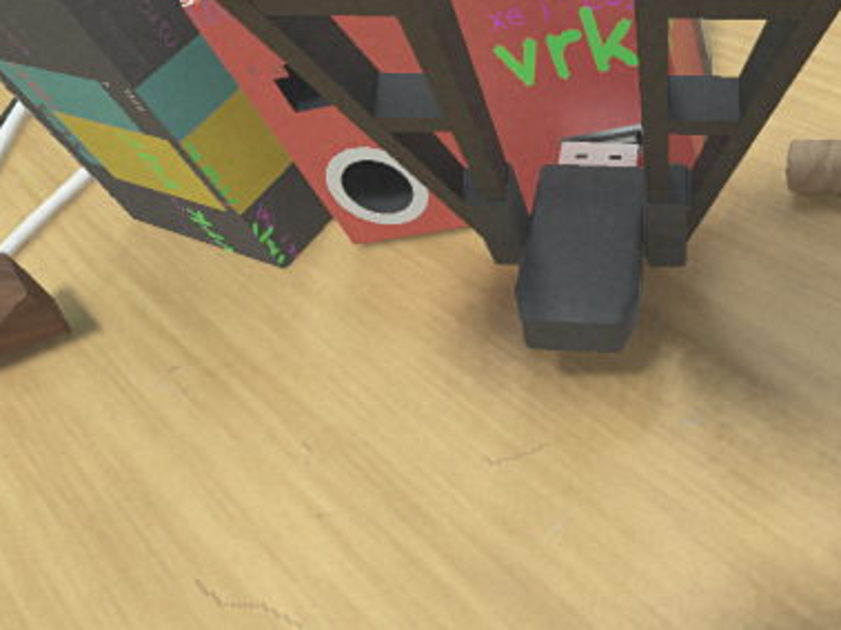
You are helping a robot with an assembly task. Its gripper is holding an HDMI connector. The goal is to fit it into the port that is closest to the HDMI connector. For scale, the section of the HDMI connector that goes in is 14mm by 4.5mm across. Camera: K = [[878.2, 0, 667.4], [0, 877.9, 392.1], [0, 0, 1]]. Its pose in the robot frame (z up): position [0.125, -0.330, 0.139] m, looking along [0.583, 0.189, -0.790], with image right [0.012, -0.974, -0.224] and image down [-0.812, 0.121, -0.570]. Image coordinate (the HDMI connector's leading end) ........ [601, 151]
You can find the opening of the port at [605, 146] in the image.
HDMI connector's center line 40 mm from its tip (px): [576, 311]
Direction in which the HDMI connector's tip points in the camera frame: [0.05, -0.80, 0.59]
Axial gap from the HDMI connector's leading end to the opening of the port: 1.4 mm
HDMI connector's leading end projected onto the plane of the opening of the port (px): [601, 147]
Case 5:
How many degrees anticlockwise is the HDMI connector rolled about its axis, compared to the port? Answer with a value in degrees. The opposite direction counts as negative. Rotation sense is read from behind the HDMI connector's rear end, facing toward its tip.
-13
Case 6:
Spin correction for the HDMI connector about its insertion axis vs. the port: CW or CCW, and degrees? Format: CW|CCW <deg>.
CCW 13
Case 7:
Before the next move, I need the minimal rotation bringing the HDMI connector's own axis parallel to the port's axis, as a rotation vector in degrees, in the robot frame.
[0, -1, 2]
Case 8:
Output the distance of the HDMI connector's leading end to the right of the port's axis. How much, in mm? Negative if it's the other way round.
-0.8
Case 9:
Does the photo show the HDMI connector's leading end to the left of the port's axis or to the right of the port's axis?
Left
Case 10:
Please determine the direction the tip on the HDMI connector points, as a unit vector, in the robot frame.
[1.00, -0.04, -0.02]
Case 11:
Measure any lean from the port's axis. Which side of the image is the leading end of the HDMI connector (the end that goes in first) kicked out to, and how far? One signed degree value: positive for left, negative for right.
-2°
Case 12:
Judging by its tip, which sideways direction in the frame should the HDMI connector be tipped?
Left
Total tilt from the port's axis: 2 degrees
